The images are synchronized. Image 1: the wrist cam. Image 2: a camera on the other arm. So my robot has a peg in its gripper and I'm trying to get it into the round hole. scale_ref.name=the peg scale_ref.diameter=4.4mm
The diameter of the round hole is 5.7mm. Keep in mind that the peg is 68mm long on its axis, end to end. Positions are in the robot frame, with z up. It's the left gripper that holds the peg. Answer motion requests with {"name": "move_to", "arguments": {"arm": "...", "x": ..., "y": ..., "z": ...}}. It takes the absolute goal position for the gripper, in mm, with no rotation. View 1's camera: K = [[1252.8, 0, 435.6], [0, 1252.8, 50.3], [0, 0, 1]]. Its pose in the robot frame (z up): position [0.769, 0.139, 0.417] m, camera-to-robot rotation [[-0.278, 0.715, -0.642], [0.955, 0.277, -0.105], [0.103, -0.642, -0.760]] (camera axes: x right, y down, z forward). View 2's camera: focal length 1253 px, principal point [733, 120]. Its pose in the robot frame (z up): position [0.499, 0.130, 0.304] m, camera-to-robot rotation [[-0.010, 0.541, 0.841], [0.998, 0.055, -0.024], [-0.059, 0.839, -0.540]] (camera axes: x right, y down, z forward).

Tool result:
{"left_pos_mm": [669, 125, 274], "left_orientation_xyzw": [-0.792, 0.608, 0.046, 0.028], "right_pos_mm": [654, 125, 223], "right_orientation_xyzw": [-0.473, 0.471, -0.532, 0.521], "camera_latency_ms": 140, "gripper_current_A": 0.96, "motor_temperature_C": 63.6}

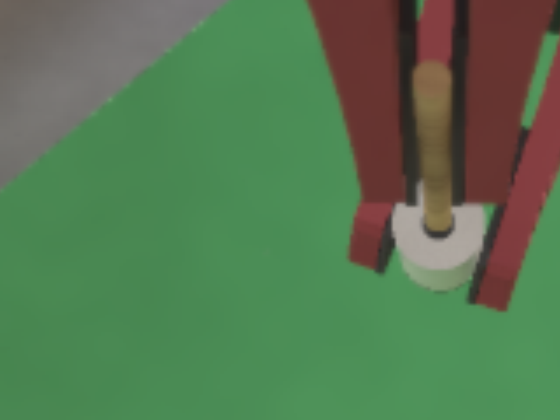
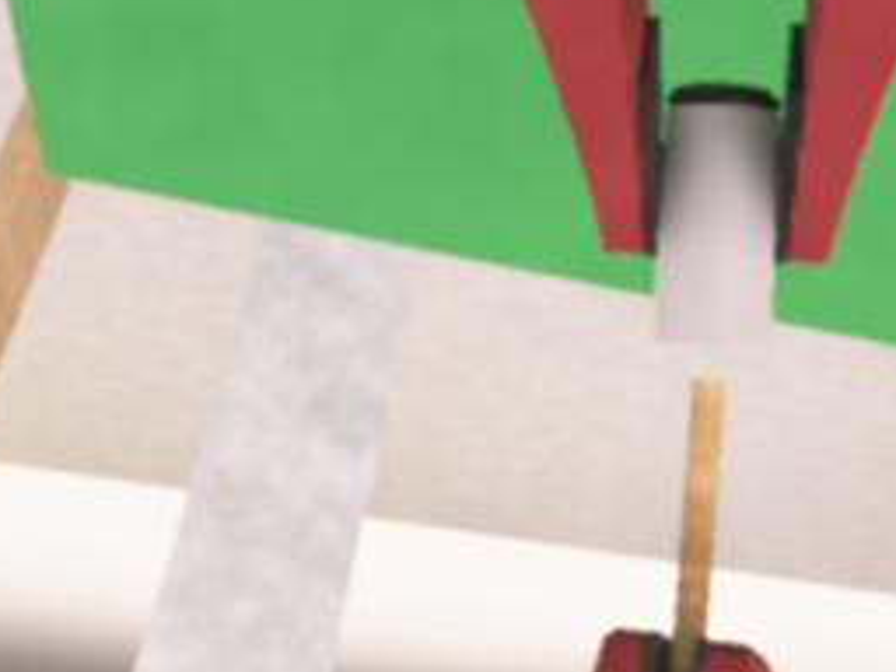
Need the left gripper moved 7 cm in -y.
{"name": "move_to", "arguments": {"arm": "left", "x": 669, "y": 55, "z": 274}}
